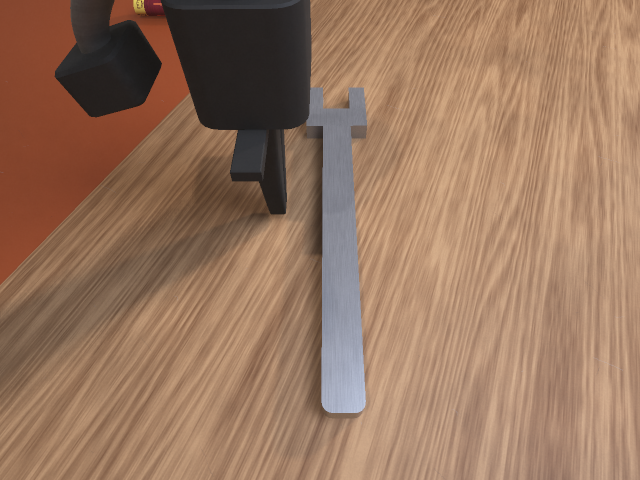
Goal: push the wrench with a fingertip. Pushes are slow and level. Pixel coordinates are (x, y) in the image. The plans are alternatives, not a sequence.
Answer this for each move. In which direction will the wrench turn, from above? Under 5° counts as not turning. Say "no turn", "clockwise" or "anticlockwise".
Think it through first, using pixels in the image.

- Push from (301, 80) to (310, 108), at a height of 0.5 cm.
Center of mass: (338, 197)
Looking along the push, its line passes 0.1 cm left of the center of mass.
That leaves almost no lever to turn it.
Answer: no turn

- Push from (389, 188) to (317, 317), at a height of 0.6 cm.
Center of mass: (338, 197)
Looking along the push, its line passes 2.7 cm left of the center of mass.
Pushing on the left turns it clockwise.
Answer: clockwise

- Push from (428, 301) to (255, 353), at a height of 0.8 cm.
Center of mass: (338, 197)
Looking along the push, its line passes 8.8 cm left of the center of mass.
Pushing on the left turns it clockwise.
Answer: clockwise
